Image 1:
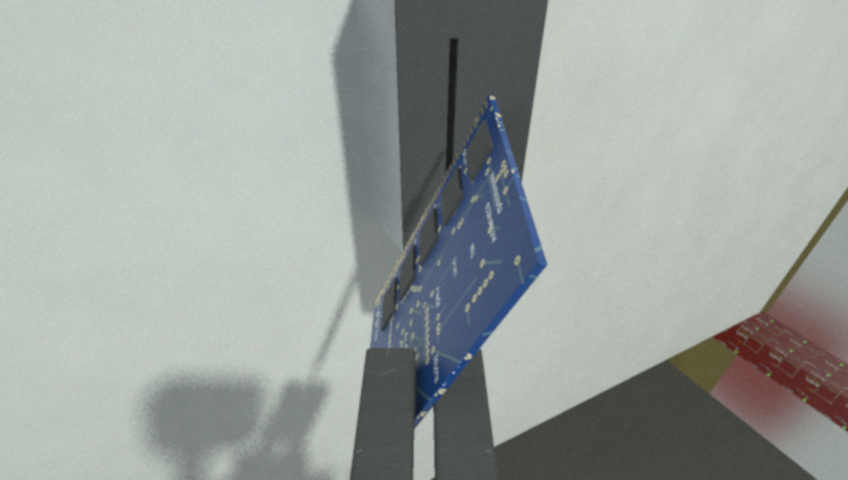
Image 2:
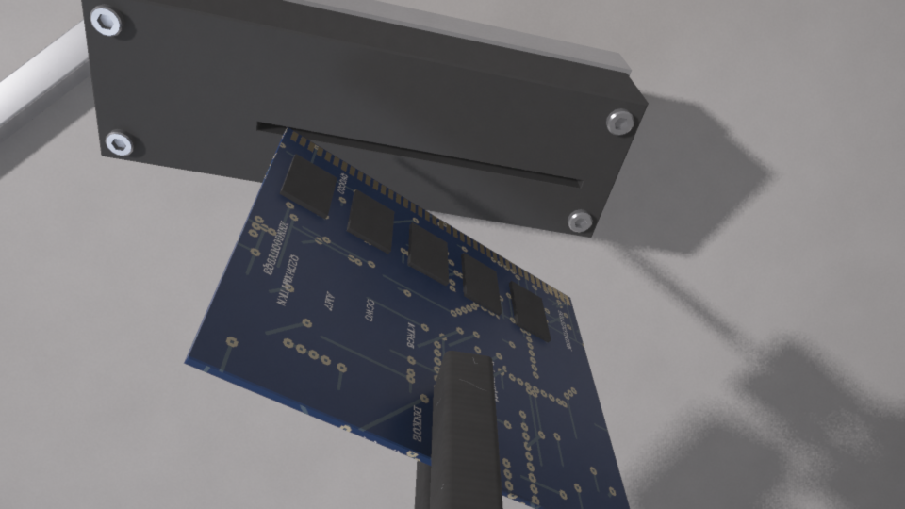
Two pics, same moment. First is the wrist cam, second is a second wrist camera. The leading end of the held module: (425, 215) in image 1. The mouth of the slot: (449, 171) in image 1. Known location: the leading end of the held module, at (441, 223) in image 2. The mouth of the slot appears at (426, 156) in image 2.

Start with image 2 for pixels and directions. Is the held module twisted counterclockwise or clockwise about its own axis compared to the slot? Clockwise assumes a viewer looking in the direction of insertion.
clockwise
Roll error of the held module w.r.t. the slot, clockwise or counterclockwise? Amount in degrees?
clockwise, 24 deg
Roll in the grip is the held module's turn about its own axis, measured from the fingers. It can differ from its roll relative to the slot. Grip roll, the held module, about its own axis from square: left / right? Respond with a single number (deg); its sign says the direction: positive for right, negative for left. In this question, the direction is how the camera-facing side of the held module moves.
24
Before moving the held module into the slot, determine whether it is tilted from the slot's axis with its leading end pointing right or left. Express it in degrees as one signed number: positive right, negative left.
0
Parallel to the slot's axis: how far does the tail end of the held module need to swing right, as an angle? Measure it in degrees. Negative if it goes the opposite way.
0
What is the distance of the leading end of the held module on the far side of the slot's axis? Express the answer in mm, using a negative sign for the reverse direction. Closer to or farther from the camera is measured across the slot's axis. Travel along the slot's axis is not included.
8.7
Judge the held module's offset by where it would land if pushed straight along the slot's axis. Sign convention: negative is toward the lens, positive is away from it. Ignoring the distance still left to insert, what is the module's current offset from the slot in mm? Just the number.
8.7
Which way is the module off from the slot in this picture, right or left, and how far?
Right, 3.7 mm
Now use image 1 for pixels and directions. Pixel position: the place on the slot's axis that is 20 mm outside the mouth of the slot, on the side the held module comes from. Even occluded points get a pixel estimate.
(451, 205)
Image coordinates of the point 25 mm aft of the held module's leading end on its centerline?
(425, 269)
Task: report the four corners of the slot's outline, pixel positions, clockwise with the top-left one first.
(449, 43), (457, 43), (448, 265), (442, 265)
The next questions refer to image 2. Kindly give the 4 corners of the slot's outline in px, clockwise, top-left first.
(262, 122), (578, 180), (576, 187), (262, 131)
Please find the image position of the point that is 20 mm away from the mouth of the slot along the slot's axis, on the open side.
(425, 198)
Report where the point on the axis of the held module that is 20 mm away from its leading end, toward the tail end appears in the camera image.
(443, 276)
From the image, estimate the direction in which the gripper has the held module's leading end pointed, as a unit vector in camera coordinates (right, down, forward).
[-0.03, -0.59, 0.81]
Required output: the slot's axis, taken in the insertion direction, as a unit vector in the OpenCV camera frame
[-0.03, -0.59, 0.81]
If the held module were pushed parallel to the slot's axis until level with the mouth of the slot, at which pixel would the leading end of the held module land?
(440, 186)
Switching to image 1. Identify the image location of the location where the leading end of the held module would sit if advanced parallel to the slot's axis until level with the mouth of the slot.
(425, 186)
